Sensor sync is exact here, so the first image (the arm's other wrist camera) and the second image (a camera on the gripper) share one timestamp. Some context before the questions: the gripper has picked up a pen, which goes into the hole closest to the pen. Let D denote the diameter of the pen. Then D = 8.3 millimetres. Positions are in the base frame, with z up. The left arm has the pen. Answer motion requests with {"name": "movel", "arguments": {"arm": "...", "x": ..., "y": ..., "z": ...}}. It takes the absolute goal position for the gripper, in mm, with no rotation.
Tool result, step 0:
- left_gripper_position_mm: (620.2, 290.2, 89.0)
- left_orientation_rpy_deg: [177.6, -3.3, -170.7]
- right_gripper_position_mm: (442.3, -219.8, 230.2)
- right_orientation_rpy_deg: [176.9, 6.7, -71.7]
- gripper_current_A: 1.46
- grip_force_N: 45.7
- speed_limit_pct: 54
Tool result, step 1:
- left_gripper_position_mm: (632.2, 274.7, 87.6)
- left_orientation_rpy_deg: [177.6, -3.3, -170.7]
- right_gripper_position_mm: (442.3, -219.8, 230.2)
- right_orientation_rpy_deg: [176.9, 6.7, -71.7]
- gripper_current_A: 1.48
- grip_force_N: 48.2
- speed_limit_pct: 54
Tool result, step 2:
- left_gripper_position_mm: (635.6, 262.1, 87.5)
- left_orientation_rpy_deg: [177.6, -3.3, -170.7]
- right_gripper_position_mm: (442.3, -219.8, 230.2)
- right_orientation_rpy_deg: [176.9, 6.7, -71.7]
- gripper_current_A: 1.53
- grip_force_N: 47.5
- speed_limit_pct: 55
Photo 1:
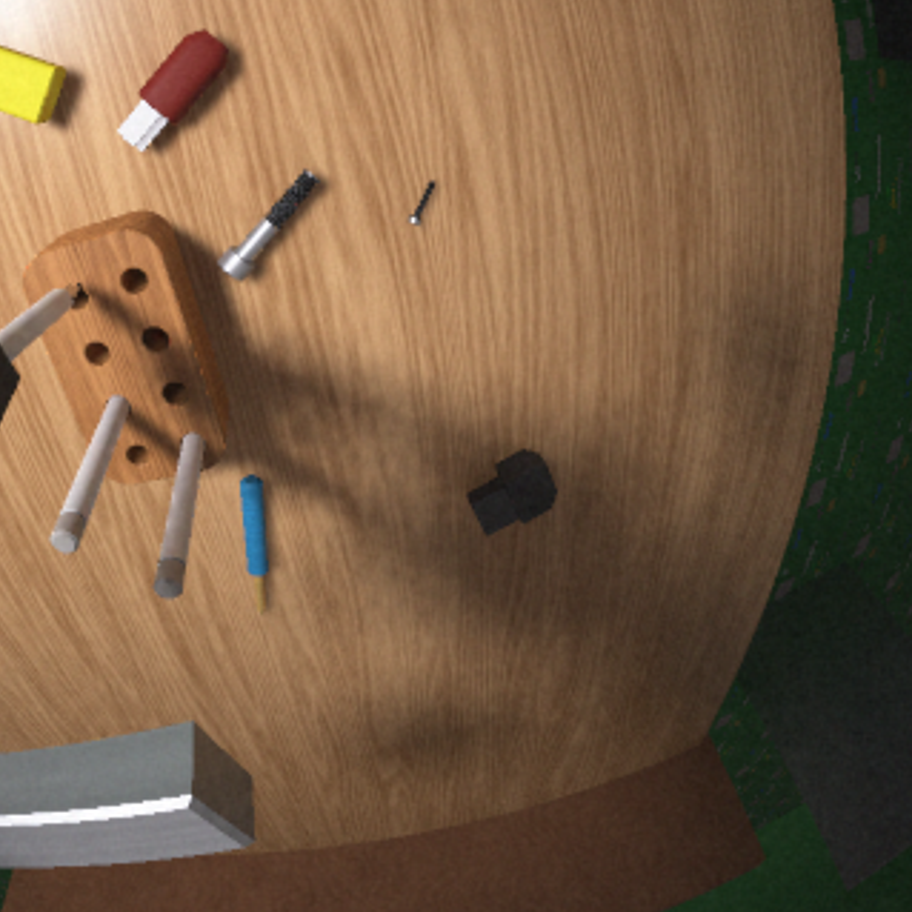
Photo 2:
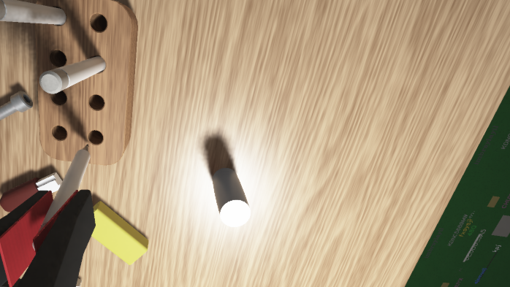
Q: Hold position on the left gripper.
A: {"name": "movel", "arguments": {"arm": "left", "x": 635.6, "y": 262.1, "z": 87.5}}
